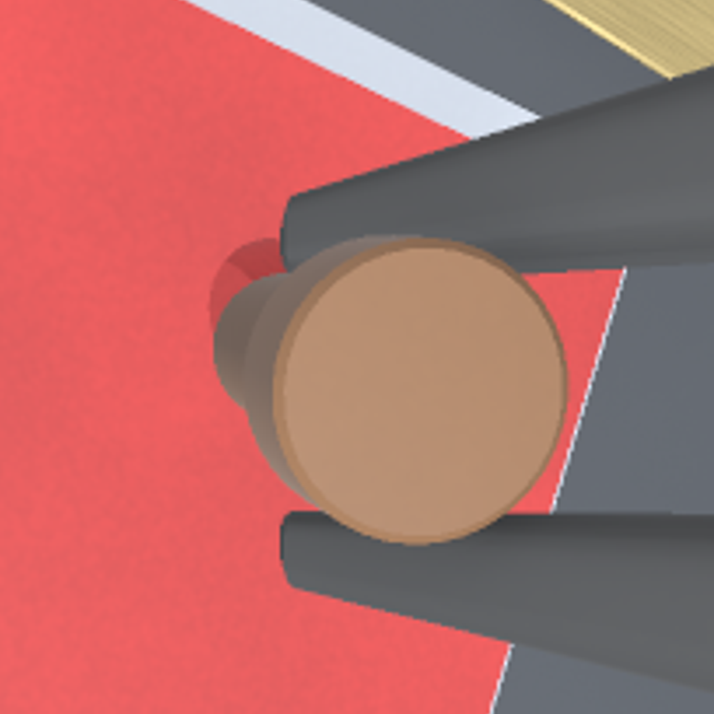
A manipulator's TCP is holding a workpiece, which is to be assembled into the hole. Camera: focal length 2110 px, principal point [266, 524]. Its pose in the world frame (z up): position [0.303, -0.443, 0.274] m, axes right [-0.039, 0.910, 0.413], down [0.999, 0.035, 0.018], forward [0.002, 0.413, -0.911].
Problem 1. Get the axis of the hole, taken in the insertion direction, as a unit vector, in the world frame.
[0.00, 0.00, -1.00]

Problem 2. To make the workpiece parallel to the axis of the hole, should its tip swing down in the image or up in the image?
Down

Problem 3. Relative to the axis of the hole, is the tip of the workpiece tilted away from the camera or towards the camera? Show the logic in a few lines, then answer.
Tip at [282, 346]
30 mm back along its center line: [399, 385]
If it were straight, that would be at [516, 314]
The difference has a component of 117.3 px towards the camera
At about 16.36 px/mm, that's 117.3 / 16.36 = 7.2 mm
Its tail end leans asin(7.2 / 30) = 14° that way, so its tip points away from the camera
Final answer: Away

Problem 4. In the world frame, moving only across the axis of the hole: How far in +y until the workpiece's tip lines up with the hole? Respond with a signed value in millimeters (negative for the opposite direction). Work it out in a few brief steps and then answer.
Move down in the image ≈ -2.7 mm, along [0.98, 0.22, 0.00]
Move away from the camera ≈ 5.0 mm, along [-0.22, 0.98, 0.00]
y: -2.7 × 0.22 + 5.0 × 0.98 = 4.3 mm
Final answer: 4.3

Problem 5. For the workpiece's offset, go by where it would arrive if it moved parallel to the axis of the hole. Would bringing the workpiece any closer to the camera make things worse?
Yes

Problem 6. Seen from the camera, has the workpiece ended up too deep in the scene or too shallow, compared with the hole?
Too shallow

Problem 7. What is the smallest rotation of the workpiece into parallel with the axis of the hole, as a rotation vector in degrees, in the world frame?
[-12, -8, 0]

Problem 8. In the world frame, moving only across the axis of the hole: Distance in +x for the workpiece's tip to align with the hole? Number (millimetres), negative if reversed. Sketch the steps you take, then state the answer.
Move down in the image ≈ -2.7 mm, along [0.98, 0.22, 0.00]
Move away from the camera ≈ 5.0 mm, along [-0.22, 0.98, 0.00]
x: -2.7 × 0.98 + 5.0 × -0.22 = -3.7 mm
Final answer: -3.7

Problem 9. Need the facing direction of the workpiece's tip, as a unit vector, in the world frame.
[-0.14, 0.21, -0.97]
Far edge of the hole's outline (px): [335, 299]
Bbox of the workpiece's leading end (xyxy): [228, 291, 335, 401]
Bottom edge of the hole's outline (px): [284, 378]
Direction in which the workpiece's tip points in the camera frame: [-0.20, -0.15, 0.97]
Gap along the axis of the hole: 11.1 mm
